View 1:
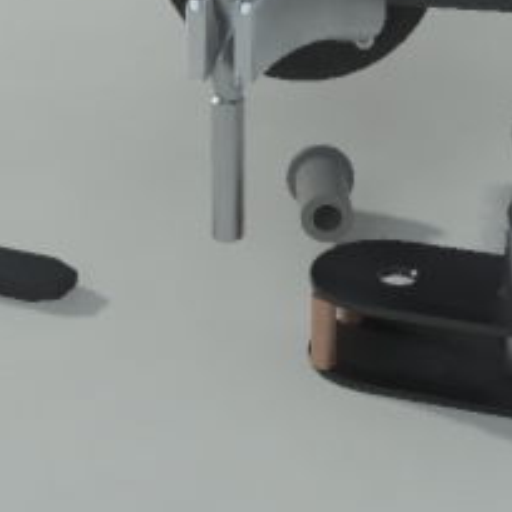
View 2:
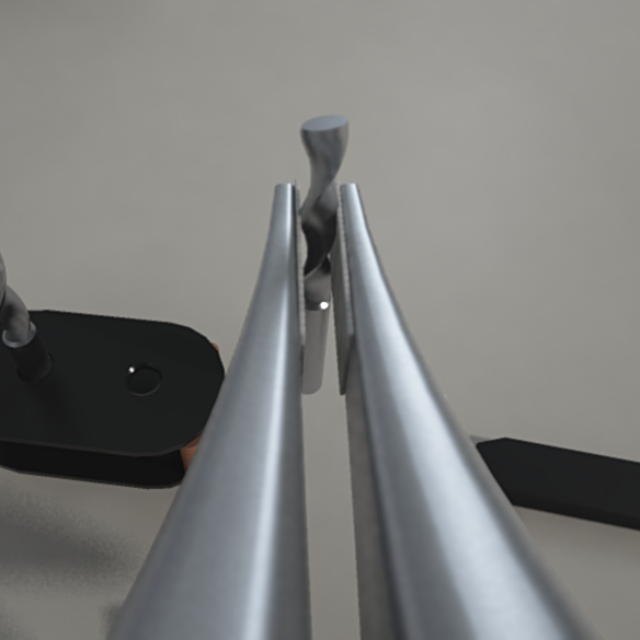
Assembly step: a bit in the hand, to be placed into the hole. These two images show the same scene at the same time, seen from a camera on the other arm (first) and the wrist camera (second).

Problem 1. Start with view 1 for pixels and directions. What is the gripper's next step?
Move the bit 34 mm to the right and 9 mm nearer to the camera. Then guide it straight in.
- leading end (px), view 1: (228, 237)
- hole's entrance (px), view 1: (397, 275)
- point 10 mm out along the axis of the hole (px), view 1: (399, 228)
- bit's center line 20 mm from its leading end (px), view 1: (227, 145)
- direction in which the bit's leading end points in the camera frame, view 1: [0.00, 0.93, 0.36]
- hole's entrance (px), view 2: (143, 378)
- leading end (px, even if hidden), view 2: (306, 382)
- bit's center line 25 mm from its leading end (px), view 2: (311, 311)
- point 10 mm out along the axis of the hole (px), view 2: (136, 353)
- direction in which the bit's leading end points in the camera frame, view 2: [0.00, 0.68, 0.73]
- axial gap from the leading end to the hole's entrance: 3 mm
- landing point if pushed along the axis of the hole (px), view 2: (305, 390)
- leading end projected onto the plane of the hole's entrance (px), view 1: (228, 252)
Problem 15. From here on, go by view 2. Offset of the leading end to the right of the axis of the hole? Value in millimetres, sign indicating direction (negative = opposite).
34
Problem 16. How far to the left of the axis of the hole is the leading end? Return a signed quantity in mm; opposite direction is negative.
-34
